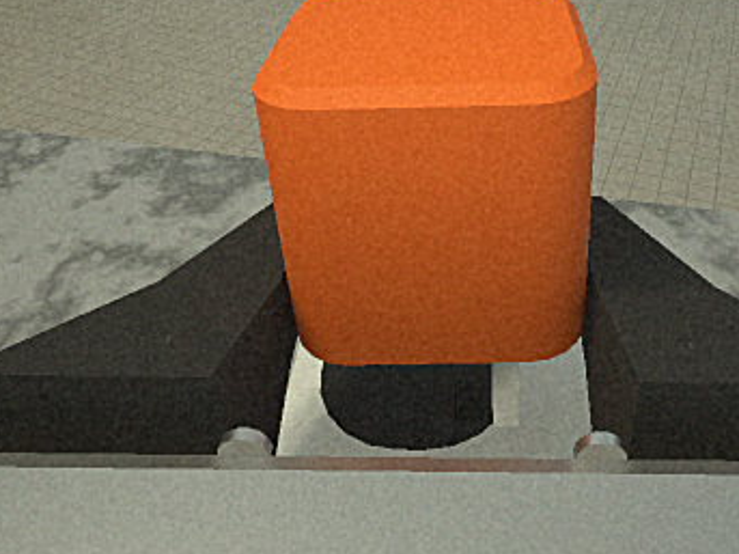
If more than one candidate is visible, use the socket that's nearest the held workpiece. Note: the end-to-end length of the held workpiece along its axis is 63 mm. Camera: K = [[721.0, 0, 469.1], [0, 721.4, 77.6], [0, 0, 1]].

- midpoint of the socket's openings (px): (419, 351)
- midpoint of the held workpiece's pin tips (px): (448, 358)
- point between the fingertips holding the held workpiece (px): (444, 215)
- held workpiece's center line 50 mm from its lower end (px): (434, 109)
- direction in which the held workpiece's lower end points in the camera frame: [0.03, 0.89, 0.45]
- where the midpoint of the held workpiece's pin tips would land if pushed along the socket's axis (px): (448, 386)
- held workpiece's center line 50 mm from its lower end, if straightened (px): (447, 109)
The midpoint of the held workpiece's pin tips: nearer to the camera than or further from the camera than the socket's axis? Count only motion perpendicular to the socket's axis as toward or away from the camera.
nearer
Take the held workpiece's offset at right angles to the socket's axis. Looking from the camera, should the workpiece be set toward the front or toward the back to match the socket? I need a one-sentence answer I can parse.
It should be set toward the back.
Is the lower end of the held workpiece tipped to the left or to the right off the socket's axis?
right
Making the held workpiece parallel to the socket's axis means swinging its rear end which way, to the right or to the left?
right
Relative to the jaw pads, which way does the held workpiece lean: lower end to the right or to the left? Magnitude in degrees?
right, 2°
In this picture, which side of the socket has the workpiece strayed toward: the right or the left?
It has strayed toward the right.
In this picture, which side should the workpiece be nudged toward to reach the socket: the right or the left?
It should be nudged toward the left.
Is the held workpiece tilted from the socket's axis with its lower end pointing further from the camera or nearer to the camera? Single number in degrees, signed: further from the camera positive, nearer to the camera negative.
0
